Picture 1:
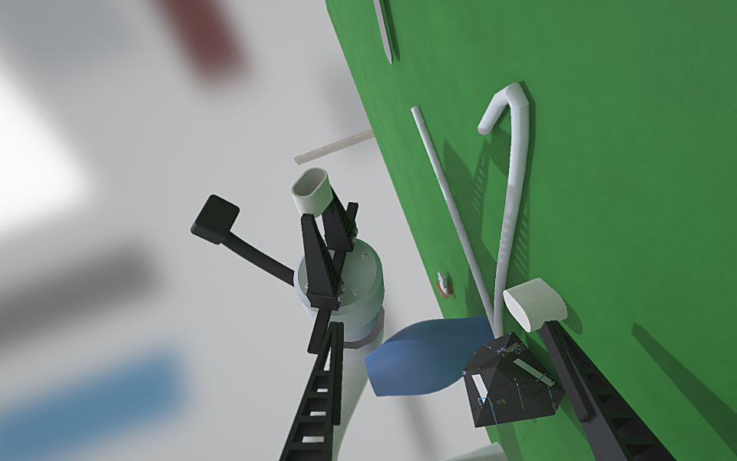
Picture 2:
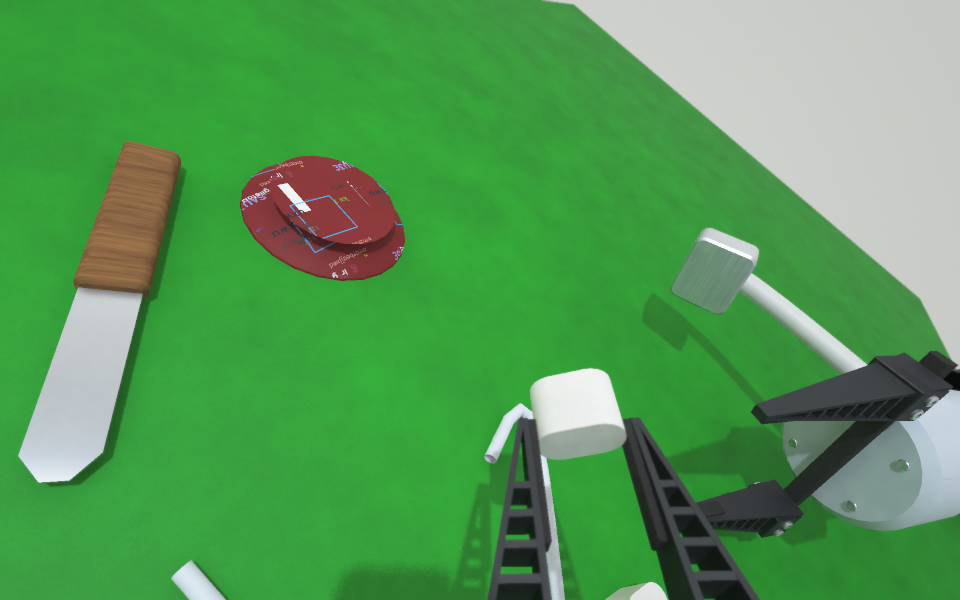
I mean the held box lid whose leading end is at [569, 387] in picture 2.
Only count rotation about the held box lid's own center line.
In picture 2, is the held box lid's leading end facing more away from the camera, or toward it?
Away

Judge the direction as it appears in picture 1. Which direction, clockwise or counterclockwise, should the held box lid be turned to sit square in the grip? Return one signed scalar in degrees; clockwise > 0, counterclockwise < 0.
-19

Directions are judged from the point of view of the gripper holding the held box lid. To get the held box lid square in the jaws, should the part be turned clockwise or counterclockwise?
Clockwise
